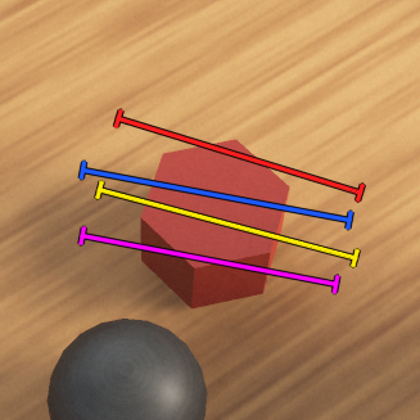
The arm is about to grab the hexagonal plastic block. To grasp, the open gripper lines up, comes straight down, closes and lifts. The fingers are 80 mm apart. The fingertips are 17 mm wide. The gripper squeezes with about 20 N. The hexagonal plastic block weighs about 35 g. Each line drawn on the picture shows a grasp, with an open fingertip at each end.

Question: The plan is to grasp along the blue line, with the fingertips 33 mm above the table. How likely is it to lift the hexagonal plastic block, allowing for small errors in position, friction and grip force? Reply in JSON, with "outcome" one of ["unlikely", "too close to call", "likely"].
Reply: {"outcome": "unlikely"}
